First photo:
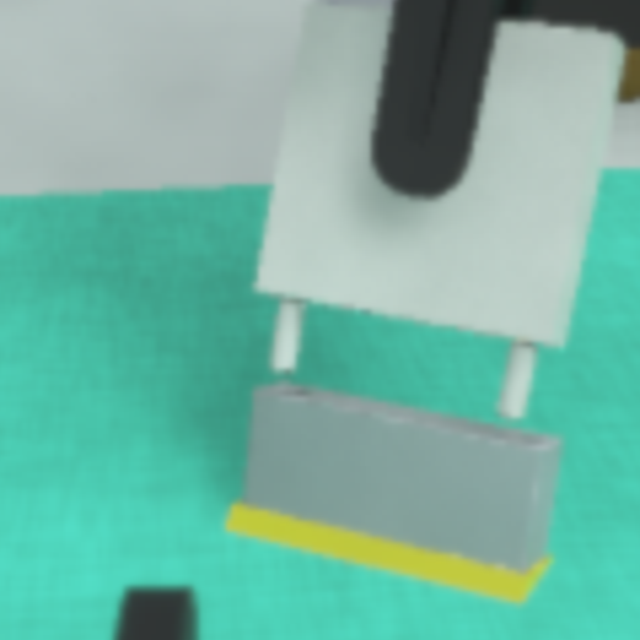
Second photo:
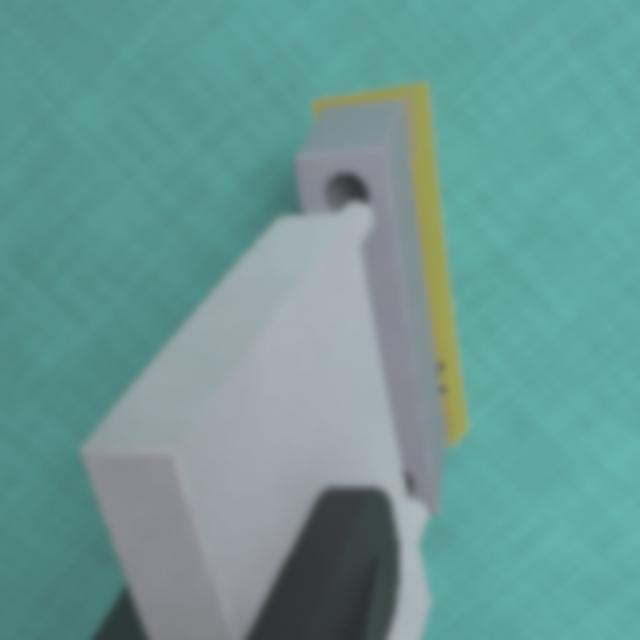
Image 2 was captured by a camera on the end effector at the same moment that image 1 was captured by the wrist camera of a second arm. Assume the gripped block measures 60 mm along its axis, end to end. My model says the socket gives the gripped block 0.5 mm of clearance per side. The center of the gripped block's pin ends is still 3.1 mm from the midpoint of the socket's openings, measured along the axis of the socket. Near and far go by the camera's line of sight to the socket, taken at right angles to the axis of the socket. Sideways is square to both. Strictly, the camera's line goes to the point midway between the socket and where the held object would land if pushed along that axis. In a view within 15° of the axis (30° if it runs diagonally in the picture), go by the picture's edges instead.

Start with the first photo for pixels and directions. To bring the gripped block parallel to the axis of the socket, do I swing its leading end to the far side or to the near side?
far side

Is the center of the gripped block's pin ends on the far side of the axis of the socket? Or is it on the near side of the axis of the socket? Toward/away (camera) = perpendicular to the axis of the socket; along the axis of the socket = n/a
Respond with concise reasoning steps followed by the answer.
The first photo: leading end at x=391, y=394, socket at x=404, y=413
The second photo: leading end at x=385, y=373, socket at x=368, y=349
Let g be the gap along the axis, d the offset away from the first photo's camera, and s the offset to the right in the first photo
s ≈ -2.6 mm
In the first photo it looks 2.8 mm out along the axis: 0.98 g + 0.2 d = 2.8
In the second photo it looks 2.8 mm across the axis (right is positive): -0.73 d - 0.68 s = 2.8
Solving: g = 3.1 mm, d = -1.4 mm
Answer: near side

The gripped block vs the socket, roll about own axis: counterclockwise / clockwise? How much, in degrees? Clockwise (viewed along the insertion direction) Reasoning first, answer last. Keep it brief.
Across its leading end, its midline runs from x=270, y=369 to x=521, y=421
Matched to the socket, that would run from x=271, y=369 to x=520, y=421
So it's rolled about 1° counterclockwise
Answer: 1 degree counterclockwise

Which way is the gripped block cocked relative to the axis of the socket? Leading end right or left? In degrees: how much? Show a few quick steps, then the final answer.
Leading end at x=391, y=394
30 mm back along its center line: x=426, y=212
If it were straight, that would be at x=413, y=210
The difference has a component of 12.5 px right
At about 6.15 px/mm, that's 12.5 / 6.15 = 2.0 mm
Its rear end leans asin(2.0 / 30) = 4° that way, so its leading end points left
Answer: 4 degrees left

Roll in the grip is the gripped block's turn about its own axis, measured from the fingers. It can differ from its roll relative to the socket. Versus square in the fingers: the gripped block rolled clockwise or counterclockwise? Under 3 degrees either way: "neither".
neither
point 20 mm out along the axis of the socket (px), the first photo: x=419, y=293
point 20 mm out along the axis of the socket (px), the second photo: x=348, y=432
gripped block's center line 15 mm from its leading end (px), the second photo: x=352, y=435
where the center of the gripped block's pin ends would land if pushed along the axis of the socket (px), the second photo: x=388, y=361
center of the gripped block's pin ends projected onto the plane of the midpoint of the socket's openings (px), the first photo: x=389, y=412

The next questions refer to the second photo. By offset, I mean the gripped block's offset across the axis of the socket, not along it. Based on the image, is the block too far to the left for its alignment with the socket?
No

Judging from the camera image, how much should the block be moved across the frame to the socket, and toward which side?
2.8 mm toward the left

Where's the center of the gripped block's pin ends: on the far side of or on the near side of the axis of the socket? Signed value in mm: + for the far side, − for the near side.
1.0

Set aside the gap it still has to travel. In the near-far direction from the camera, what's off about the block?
It's too far from the camera.
